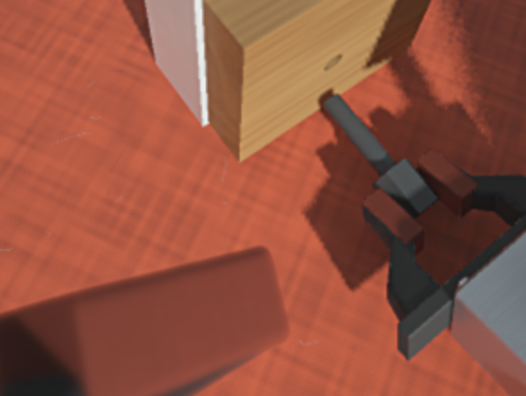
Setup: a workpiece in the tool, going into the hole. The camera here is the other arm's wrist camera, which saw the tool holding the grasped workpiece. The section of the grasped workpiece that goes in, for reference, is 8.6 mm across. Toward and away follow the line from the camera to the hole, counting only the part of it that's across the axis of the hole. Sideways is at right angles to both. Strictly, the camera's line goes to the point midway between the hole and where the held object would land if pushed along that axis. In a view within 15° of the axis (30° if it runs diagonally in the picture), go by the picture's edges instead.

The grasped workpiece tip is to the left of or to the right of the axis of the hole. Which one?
left

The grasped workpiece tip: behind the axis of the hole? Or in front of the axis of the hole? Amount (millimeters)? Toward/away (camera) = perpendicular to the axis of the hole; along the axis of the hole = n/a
Unclear from this view: somewhere between 21.0 mm behind and 31.0 mm behind. A closer look or another angle would help.

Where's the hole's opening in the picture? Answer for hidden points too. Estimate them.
(333, 62)

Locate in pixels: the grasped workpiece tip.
(330, 99)

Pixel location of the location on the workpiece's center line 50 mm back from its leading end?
(409, 196)

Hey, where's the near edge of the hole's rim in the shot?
(331, 59)

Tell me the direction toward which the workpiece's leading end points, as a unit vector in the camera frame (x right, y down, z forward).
[-0.59, -0.74, 0.32]

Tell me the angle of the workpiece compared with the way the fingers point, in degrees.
22°

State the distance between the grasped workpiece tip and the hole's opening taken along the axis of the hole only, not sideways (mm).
3.8 mm

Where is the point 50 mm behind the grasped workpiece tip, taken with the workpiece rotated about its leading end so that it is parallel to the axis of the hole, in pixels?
(411, 194)

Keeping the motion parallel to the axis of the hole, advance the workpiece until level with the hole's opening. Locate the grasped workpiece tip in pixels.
(324, 92)
